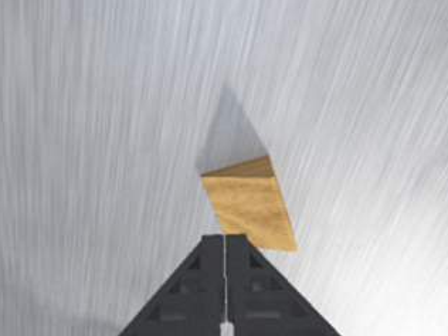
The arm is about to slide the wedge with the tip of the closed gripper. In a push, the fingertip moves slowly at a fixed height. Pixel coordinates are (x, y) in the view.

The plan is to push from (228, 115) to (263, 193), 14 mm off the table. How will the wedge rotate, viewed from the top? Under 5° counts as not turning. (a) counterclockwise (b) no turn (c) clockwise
c
